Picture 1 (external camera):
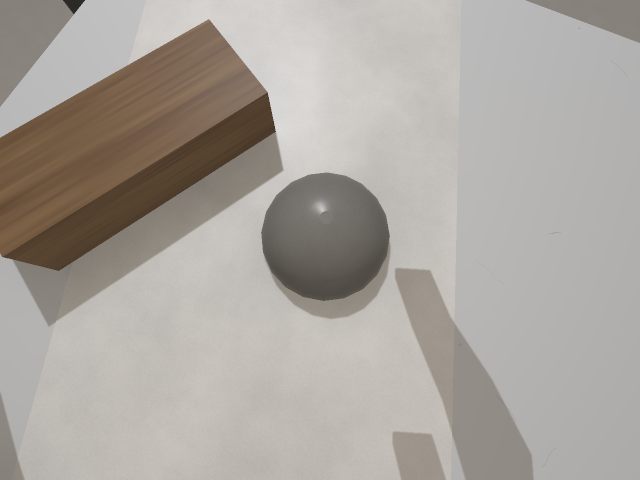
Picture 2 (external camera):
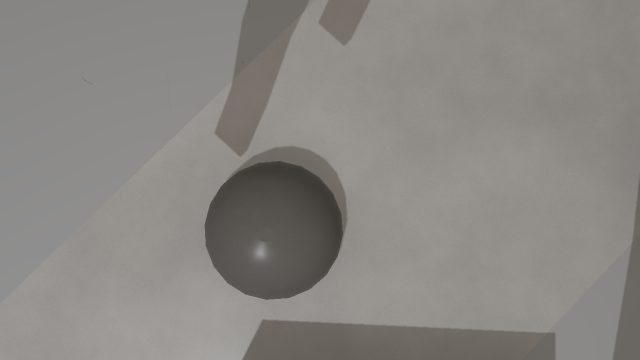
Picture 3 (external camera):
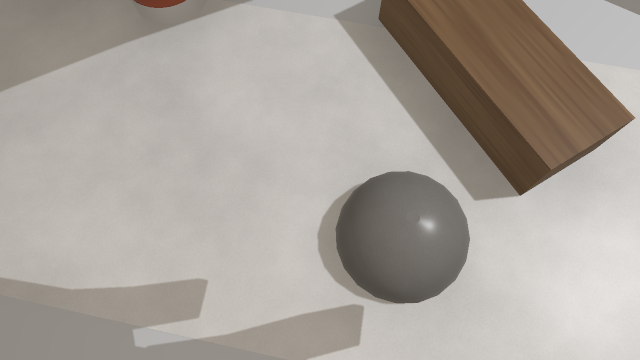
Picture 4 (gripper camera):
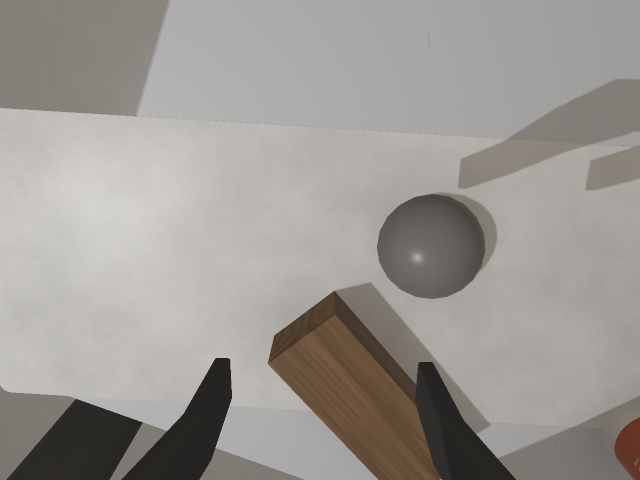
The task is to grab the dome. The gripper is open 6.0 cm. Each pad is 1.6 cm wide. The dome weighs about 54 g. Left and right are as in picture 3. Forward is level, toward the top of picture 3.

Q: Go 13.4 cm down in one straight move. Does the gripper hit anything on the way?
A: No
